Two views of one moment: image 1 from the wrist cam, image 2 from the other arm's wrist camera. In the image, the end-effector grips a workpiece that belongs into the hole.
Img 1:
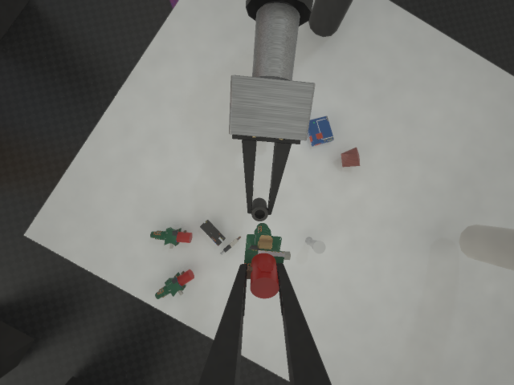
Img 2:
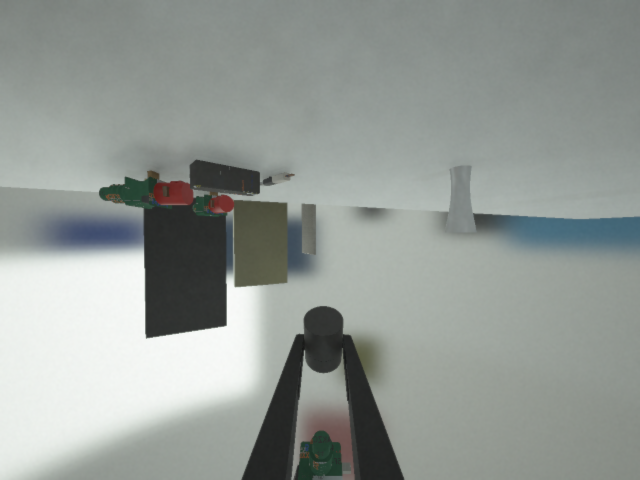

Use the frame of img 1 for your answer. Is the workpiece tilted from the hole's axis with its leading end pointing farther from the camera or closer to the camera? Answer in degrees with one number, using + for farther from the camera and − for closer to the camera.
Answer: 0
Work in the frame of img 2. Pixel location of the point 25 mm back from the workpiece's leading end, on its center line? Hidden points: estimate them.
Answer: x=320, y=457
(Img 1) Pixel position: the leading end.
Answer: x=262, y=227
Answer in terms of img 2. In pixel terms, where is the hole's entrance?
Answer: x=323, y=356
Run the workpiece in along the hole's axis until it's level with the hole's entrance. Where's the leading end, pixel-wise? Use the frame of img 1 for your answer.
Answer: x=260, y=202
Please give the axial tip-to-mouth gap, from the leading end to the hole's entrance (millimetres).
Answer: 65
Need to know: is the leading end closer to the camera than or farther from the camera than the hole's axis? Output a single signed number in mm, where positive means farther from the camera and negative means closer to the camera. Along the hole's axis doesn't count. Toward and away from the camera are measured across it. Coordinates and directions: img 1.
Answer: -19
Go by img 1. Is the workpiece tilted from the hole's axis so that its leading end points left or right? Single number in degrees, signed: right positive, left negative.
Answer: 2
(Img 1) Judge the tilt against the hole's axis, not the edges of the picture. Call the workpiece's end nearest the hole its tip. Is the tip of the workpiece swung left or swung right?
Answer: It's swung right.
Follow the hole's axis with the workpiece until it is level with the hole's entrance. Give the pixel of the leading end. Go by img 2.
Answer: x=321, y=383
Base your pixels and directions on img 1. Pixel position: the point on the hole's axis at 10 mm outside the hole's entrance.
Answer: x=260, y=217
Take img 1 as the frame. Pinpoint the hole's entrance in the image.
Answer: x=259, y=214
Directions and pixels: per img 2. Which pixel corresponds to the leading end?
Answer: x=321, y=440
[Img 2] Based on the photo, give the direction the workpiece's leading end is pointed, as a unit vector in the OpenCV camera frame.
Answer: [0.02, -0.90, -0.44]
